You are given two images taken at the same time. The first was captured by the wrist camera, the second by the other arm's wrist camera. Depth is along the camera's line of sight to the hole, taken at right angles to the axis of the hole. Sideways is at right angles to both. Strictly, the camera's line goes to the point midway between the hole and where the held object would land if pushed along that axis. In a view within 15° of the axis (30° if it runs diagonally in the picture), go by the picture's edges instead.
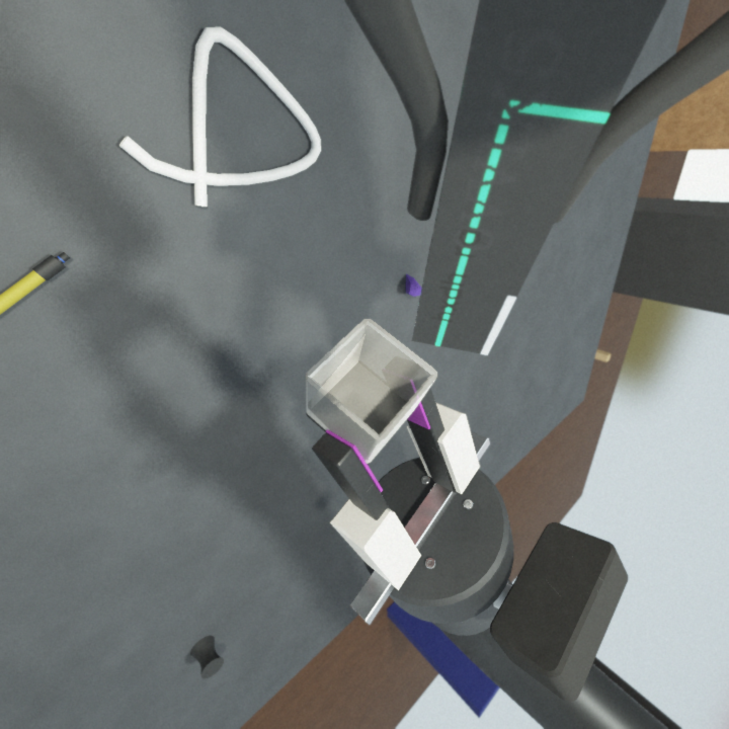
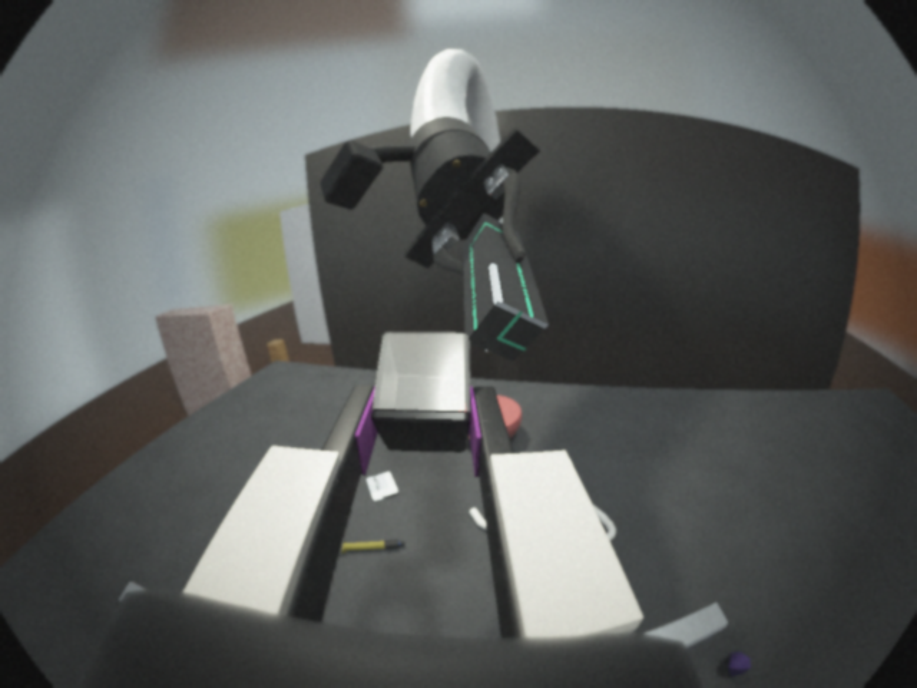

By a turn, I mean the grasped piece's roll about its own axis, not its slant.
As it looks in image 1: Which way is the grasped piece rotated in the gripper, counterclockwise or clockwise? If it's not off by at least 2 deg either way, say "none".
clockwise
